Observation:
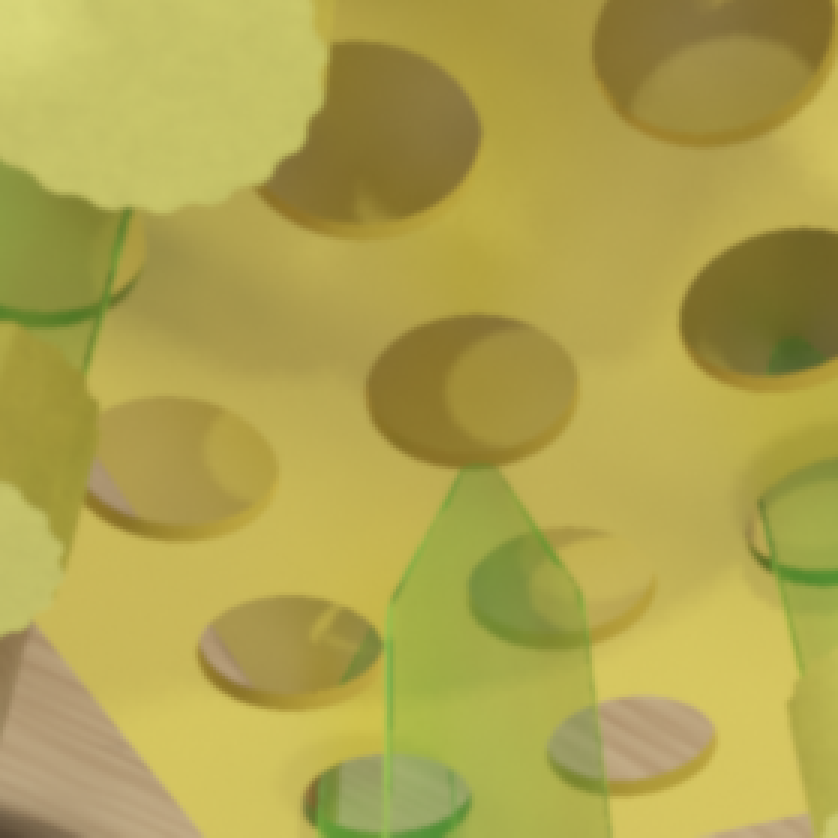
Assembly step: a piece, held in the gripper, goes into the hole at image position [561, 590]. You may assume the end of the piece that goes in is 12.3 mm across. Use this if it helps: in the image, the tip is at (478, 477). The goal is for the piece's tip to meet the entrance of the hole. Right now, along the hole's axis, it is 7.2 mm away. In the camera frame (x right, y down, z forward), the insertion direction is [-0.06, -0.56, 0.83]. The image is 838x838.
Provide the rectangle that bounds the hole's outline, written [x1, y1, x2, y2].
[465, 526, 655, 650]
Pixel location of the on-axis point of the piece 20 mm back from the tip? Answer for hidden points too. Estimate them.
(493, 747)
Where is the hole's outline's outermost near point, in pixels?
(558, 526)
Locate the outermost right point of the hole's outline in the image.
(656, 583)
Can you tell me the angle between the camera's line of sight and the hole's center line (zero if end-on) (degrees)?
52.1°
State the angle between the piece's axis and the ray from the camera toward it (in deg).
48.1°
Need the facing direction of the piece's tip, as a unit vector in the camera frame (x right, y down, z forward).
[-0.07, -0.56, 0.82]
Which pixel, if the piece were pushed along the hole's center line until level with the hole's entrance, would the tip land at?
(476, 402)
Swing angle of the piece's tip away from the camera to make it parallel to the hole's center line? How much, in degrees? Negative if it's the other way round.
0.3
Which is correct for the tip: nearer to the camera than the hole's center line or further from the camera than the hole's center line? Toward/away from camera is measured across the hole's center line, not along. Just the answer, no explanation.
nearer
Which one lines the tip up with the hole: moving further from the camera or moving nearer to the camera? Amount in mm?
further, 21.7 mm
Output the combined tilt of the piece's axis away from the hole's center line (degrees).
0.8°
